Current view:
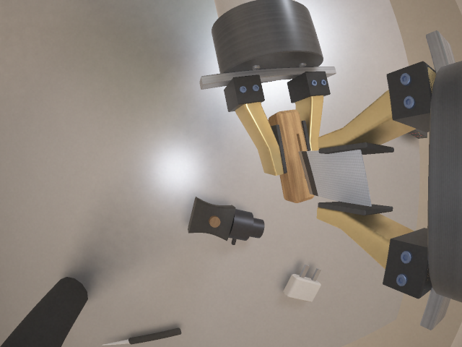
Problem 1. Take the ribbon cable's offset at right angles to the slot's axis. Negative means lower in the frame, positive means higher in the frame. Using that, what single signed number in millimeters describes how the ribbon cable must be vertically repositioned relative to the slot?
+10.8 mm
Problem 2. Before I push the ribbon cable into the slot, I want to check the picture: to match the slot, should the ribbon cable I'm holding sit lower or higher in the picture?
higher
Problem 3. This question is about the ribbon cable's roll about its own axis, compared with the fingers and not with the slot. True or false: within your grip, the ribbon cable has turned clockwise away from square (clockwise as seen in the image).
False
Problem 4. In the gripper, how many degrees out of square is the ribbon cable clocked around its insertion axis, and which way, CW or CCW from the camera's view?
20.9° CCW
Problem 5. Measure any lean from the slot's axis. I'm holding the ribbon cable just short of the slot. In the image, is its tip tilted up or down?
Up
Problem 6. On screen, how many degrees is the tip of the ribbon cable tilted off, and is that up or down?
2.4°, up
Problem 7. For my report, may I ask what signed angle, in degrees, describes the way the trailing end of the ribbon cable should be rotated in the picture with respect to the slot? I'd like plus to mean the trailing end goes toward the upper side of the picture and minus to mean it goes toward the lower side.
+2.4°
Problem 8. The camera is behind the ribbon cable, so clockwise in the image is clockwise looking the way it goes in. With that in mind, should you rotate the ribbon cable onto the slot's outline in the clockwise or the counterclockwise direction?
Rotate it in the clockwise direction.
